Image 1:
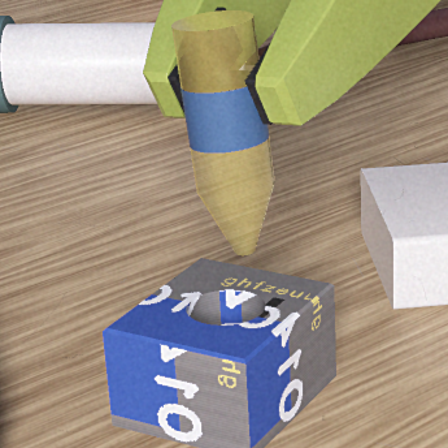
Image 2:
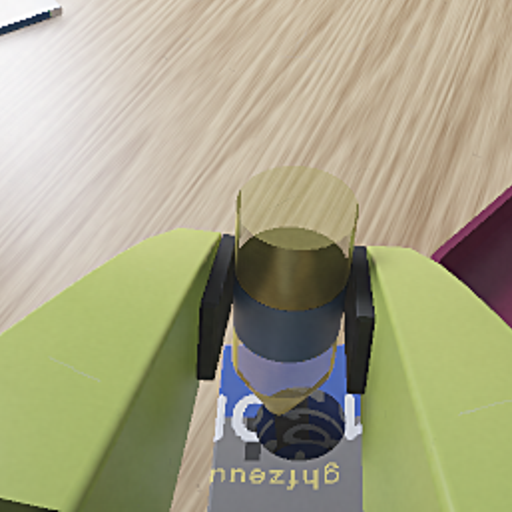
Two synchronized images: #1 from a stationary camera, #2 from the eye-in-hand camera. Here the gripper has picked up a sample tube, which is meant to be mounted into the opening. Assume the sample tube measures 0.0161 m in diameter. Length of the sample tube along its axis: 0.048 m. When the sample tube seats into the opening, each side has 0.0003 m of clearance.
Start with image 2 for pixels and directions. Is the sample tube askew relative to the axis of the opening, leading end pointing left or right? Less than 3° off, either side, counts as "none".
left
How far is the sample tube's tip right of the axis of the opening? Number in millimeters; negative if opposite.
-3.6
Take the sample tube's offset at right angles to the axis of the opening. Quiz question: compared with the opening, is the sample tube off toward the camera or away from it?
Toward it
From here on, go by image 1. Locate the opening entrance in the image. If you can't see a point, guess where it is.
[225, 307]
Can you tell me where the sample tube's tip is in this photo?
[245, 251]
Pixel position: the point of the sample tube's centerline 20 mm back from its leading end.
[232, 159]
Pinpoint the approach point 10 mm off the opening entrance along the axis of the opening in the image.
[223, 264]
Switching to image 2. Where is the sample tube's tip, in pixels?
[278, 404]
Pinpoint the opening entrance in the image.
[300, 422]
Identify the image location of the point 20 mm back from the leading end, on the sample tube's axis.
[285, 336]
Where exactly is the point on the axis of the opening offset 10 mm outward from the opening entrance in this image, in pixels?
[298, 393]
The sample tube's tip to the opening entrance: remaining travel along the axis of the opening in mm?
11.8 mm
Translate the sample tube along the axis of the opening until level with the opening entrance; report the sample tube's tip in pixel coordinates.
[281, 439]
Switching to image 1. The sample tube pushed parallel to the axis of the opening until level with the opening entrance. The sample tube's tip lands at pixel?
[247, 303]
